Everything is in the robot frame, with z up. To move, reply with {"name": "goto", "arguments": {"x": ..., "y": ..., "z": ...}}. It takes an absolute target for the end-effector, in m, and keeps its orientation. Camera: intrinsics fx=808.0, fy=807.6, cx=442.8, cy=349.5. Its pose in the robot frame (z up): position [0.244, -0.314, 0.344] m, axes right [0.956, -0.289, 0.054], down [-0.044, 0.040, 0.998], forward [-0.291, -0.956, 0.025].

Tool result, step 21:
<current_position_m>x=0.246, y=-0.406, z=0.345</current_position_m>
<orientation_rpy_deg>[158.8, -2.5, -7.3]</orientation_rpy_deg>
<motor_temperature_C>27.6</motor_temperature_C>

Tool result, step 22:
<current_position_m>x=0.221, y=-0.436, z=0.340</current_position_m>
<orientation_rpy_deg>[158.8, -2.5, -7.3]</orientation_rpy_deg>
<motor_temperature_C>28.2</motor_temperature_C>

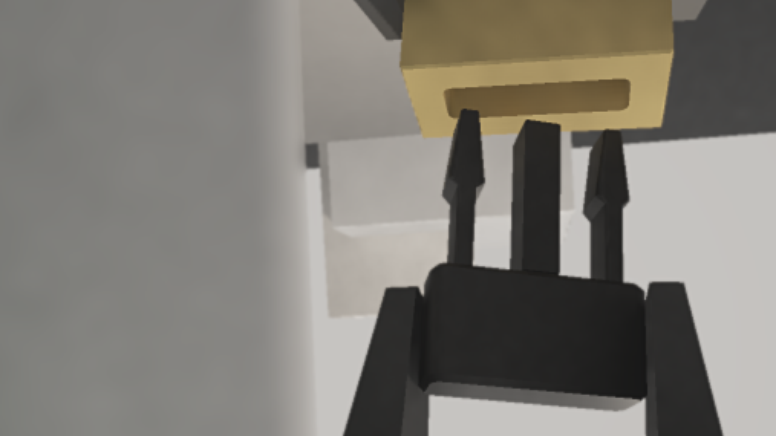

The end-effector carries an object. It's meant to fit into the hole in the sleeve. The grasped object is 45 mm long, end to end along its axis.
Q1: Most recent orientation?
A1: [158.8, -2.5, -7.3]

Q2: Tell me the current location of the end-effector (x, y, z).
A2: x=0.221, y=-0.436, z=0.340

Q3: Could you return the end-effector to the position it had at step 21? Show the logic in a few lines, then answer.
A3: Now at x=0.221, y=-0.436, z=0.340
Move by x=0.025, y=0.030, z=0.005
x: 0.221 + 0.025 = 0.246
y: -0.436 + 0.030 = -0.406
z: 0.340 + 0.005 = 0.345
Final answer: {"name": "goto", "arguments": {"x": 0.246, "y": -0.406, "z": 0.345}}

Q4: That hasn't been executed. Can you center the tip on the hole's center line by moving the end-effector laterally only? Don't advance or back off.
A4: {"name": "goto", "arguments": {"x": 0.221, "y": -0.435, "z": 0.340}}

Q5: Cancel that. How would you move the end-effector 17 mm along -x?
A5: {"name": "goto", "arguments": {"x": 0.204, "y": -0.436, "z": 0.340}}
